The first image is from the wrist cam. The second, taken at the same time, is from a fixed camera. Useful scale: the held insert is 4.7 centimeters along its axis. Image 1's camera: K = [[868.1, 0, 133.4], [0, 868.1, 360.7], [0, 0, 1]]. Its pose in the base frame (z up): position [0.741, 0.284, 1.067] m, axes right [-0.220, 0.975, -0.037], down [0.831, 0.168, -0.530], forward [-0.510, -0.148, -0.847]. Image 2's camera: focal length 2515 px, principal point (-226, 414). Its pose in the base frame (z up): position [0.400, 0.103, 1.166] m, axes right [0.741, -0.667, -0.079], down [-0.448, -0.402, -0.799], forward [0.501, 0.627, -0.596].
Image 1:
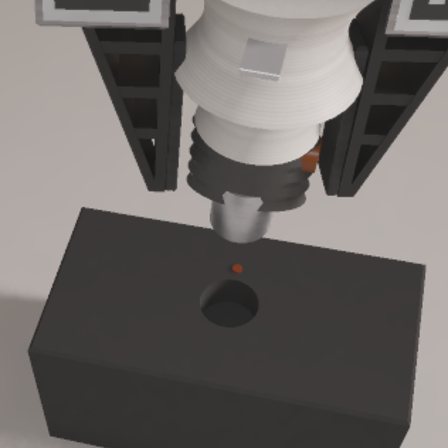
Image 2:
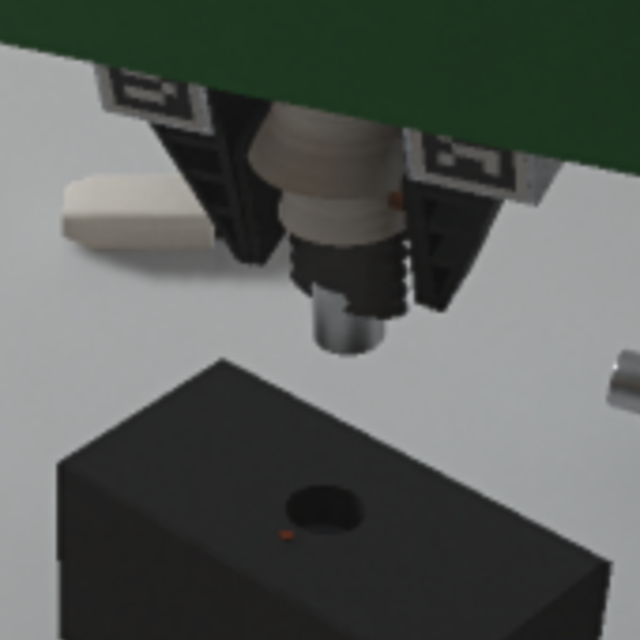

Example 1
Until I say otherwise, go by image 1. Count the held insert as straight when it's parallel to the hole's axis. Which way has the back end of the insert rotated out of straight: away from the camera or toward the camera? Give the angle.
Away from the camera, 2°
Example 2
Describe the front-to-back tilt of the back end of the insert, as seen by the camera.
Leaning away from the camera
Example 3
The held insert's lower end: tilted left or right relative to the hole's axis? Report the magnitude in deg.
3° left
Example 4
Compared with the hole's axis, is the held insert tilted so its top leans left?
No
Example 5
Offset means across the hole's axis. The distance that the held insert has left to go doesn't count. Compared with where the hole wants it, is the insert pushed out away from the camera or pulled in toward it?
Pulled in
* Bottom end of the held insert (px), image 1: (240, 221)
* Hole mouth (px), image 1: (229, 303)
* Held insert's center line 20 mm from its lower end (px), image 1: (256, 127)
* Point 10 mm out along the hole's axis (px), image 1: (232, 271)
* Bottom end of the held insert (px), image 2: (348, 335)
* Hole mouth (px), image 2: (325, 509)
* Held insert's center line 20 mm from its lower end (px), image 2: (347, 216)
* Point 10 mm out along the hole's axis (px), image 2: (329, 456)
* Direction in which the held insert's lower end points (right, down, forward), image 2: [0.15, 0.80, 0.59]
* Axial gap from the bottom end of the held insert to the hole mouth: 0.0289 m
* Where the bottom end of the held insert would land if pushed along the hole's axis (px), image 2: (337, 494)
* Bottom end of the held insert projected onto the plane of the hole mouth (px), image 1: (230, 320)
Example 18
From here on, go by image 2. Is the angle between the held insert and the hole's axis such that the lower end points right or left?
Right
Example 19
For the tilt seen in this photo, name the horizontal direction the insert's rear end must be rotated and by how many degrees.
Right, 4°
